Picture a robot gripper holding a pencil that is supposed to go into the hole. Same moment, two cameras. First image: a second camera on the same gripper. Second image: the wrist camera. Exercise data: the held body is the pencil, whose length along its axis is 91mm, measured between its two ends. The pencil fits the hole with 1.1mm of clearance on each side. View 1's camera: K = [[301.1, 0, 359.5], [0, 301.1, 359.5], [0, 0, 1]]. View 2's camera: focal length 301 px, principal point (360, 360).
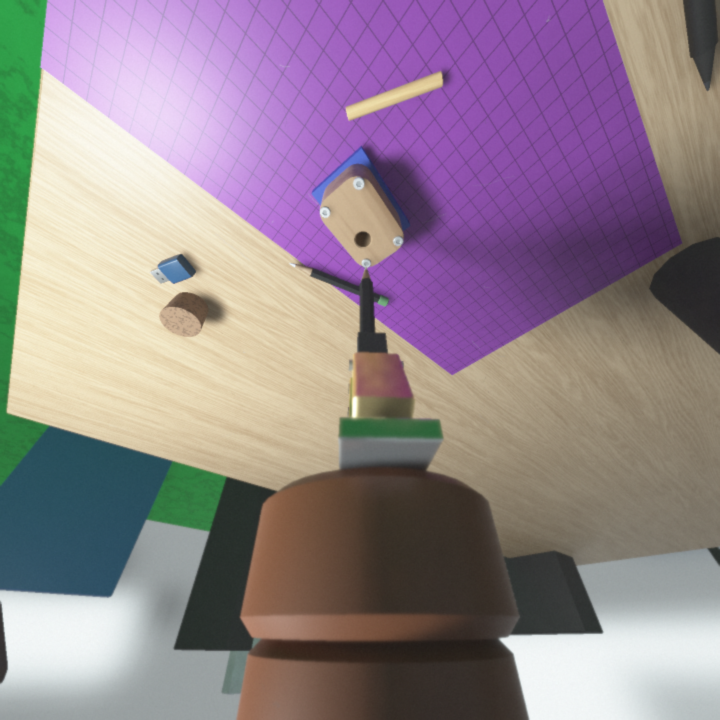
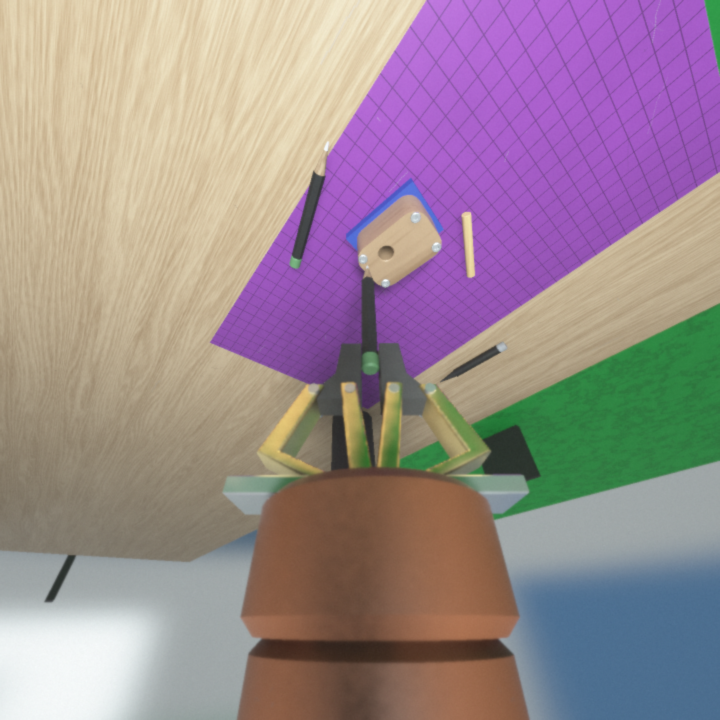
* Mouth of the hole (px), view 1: (363, 239)
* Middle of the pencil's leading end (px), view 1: (365, 267)
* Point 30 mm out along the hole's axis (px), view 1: (363, 262)
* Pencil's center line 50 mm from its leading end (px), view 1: (367, 315)
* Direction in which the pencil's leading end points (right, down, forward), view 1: [0.00, -0.75, 0.66]
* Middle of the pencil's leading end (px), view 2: (367, 266)
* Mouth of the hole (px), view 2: (386, 253)
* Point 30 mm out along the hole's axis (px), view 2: (390, 278)
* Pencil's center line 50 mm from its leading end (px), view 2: (368, 314)
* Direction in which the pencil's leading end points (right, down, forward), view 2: [0.00, -0.75, 0.66]
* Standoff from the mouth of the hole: 11.0 mm
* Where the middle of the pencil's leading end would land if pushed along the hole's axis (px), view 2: (366, 257)
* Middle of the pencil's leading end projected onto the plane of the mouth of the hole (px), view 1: (365, 259)
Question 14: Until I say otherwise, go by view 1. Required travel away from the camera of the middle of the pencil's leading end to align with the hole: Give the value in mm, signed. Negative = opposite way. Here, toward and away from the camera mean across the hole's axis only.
-13.8
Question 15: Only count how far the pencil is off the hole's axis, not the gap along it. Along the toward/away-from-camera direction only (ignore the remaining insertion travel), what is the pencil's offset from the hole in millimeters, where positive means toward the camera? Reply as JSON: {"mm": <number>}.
{"mm": -13.8}
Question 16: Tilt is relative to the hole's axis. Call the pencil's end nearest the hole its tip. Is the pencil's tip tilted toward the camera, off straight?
Yes.
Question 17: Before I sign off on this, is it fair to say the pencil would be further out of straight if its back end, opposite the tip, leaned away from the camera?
Yes
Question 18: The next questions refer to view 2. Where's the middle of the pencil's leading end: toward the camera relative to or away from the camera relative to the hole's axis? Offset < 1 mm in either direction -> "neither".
neither
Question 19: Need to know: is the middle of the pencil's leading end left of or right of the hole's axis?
Left
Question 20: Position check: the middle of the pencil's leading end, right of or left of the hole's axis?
Left
